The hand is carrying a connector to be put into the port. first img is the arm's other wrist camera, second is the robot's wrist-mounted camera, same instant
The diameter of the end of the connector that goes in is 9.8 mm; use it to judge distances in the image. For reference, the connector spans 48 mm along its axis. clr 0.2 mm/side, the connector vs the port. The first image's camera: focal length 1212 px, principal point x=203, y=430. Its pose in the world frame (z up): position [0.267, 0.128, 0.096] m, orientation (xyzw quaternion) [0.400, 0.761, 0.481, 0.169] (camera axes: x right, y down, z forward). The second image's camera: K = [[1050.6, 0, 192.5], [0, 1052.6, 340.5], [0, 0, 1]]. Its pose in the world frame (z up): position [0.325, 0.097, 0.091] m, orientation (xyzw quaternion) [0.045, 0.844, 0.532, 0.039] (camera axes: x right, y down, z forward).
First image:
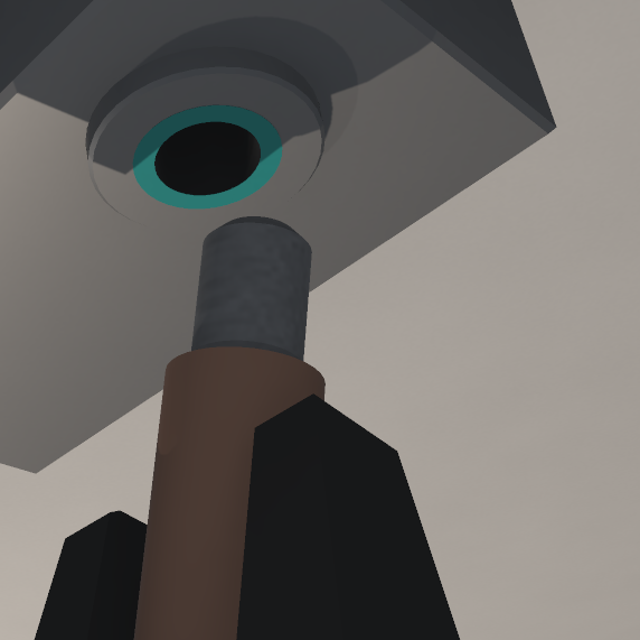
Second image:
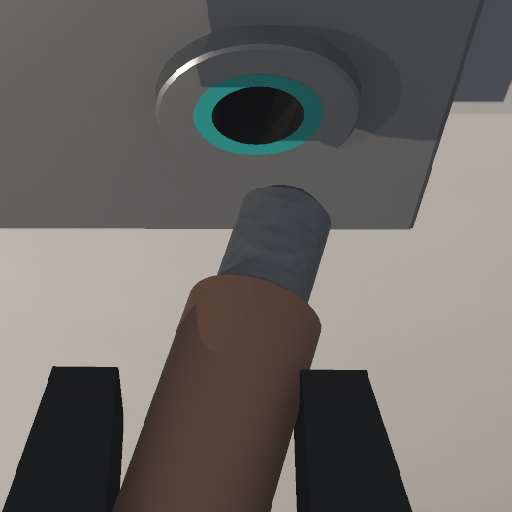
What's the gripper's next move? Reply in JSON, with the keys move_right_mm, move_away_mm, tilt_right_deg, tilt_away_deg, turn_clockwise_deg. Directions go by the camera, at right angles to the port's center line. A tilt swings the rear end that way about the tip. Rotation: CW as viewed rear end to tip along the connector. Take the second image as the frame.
{"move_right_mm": -3.3, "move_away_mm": -1.4, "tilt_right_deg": 16, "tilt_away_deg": 4, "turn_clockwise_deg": 0}

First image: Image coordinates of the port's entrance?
x=207, y=159

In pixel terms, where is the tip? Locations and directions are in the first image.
x=258, y=235

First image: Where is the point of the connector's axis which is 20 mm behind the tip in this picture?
x=238, y=444

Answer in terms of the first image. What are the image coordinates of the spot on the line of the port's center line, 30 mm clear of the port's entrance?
x=254, y=433

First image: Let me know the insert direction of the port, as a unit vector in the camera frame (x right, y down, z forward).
[-0.13, -0.87, 0.48]

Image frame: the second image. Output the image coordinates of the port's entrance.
x=257, y=116

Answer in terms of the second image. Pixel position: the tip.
x=289, y=204

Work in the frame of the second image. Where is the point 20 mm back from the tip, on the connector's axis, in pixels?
x=238, y=364

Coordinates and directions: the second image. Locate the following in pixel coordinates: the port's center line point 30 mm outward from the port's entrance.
x=260, y=363

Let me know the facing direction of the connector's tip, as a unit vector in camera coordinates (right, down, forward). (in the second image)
[0.29, -0.85, 0.44]

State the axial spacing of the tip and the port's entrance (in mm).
10.7

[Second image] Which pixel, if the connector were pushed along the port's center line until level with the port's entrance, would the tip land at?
x=287, y=123

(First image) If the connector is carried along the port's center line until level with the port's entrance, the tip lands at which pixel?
x=241, y=145

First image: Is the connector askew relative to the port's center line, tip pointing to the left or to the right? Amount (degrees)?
14° right

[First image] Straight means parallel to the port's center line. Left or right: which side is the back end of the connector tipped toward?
Left
